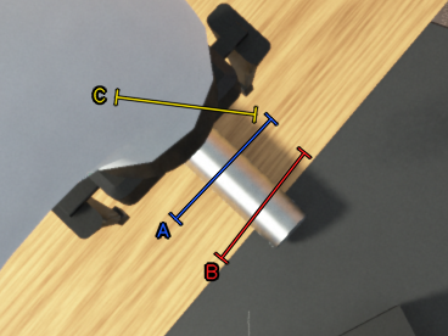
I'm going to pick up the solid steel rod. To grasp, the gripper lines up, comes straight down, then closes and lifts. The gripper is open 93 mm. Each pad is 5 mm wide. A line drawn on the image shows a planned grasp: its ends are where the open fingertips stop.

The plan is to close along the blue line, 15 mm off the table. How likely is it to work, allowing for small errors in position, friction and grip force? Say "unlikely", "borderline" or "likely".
likely
